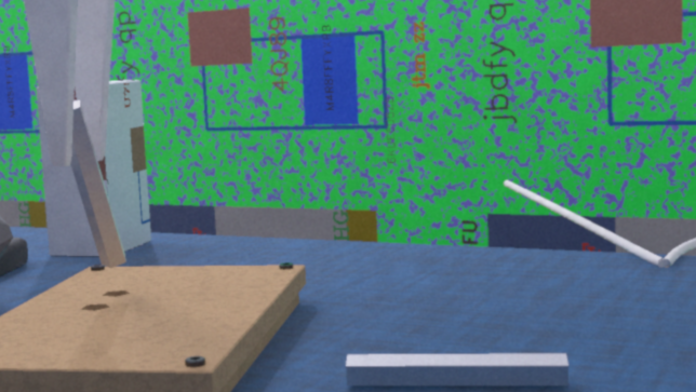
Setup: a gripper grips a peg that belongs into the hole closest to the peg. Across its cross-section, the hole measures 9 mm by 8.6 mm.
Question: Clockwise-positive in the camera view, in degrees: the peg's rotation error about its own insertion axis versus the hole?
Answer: 17°

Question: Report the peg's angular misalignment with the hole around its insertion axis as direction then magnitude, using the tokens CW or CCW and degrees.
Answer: CW 17

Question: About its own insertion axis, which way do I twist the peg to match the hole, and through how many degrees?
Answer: Counterclockwise, through 17 degrees.

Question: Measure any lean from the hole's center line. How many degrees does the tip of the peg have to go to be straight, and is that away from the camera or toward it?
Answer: 19°, toward the camera

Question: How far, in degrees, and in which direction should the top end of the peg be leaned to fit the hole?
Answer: 11° to the right

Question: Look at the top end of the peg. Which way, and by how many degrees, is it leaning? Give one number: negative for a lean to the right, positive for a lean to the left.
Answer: +11°

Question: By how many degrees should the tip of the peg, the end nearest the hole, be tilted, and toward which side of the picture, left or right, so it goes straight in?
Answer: 11° to the left
